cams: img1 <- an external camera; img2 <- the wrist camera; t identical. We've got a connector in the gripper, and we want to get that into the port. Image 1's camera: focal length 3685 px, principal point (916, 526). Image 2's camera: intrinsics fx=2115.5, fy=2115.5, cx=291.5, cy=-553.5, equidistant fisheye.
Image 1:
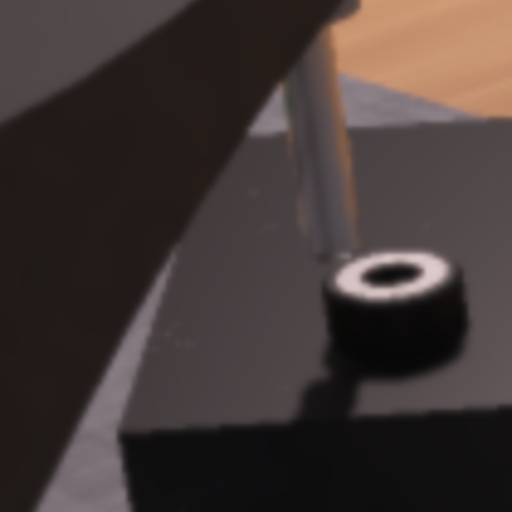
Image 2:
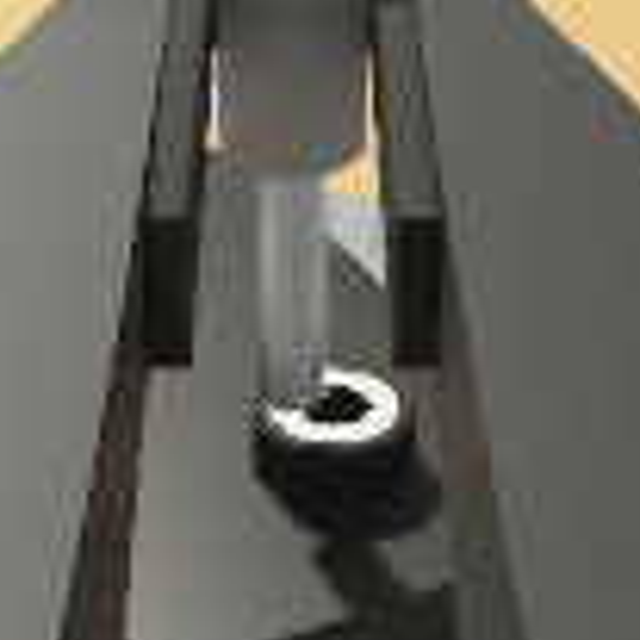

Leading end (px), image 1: (334, 253)
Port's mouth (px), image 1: (392, 275)
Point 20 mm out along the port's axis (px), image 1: (357, 7)
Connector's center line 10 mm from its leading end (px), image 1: (315, 120)
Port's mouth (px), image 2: (334, 406)
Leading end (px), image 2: (292, 400)
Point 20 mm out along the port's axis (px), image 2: (337, 126)
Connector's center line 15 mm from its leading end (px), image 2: (292, 188)
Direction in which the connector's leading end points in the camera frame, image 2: [0.00, 0.99, 0.17]
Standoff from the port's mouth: 2.6 mm
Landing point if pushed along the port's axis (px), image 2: (292, 434)
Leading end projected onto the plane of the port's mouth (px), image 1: (338, 287)
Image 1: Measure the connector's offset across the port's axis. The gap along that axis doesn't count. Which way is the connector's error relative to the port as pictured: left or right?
Left
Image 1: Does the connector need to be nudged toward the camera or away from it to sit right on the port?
Away from it
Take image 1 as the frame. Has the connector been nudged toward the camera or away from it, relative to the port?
Toward it
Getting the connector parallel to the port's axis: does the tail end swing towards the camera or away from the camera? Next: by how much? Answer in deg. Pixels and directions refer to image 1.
0°
